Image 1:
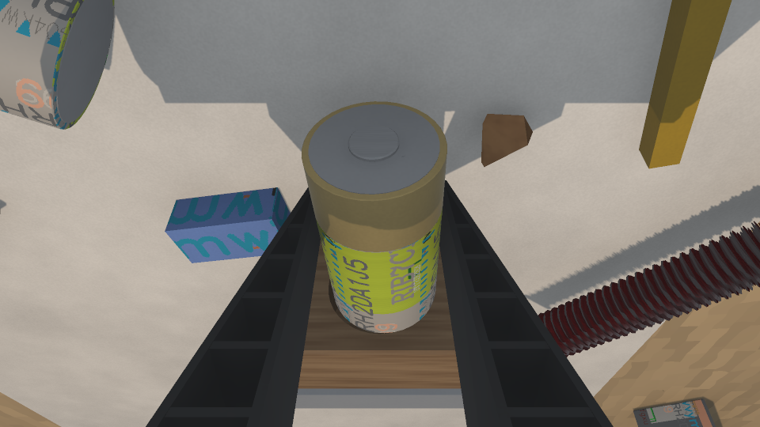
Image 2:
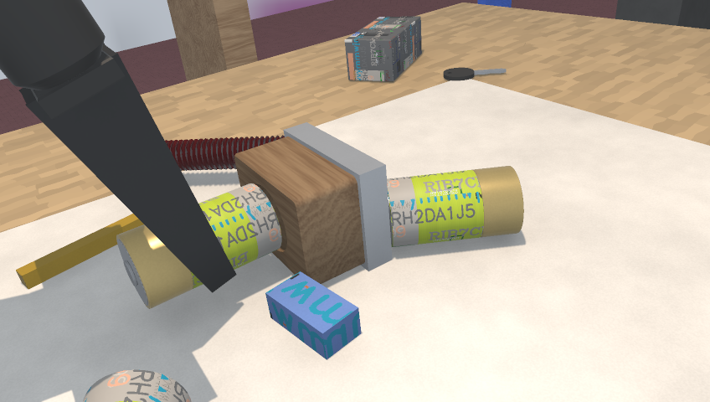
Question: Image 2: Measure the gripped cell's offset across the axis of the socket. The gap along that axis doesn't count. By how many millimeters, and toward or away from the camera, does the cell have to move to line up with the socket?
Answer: 0.8 mm toward the camera.

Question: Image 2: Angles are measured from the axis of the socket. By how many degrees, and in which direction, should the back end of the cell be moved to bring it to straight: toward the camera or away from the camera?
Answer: 2°, away from the camera

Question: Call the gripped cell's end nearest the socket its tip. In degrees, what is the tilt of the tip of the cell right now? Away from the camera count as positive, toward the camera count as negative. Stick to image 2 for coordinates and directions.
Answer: +2°

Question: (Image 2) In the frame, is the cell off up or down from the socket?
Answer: up

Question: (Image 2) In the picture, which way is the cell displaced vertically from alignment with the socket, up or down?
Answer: Up
